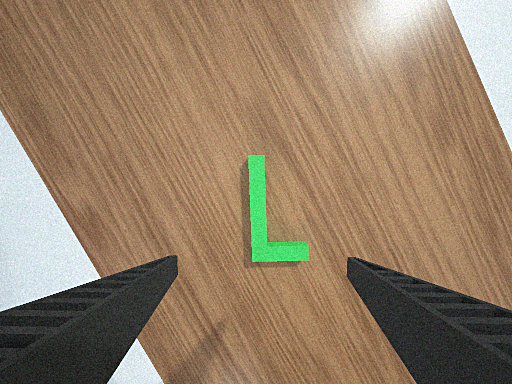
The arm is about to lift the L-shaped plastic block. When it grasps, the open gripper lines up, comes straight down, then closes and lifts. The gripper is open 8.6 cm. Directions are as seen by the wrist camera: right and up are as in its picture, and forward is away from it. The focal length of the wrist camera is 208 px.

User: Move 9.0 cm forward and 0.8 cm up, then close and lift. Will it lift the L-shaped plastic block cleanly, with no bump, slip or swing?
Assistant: No

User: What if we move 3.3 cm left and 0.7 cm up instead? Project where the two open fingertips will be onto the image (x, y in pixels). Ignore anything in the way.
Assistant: (112, 252) and (280, 253)

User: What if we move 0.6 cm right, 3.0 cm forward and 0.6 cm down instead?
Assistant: (204, 258) and (336, 259)

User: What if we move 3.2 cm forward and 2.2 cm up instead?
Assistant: (195, 215) and (325, 216)

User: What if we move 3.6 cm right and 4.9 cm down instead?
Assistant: (247, 360) and (418, 364)

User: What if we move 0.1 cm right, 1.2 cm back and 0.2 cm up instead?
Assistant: (168, 269) and (360, 271)

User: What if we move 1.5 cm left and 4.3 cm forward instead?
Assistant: (179, 244) and (299, 245)

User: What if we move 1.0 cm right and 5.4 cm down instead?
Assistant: (197, 369) and (367, 373)
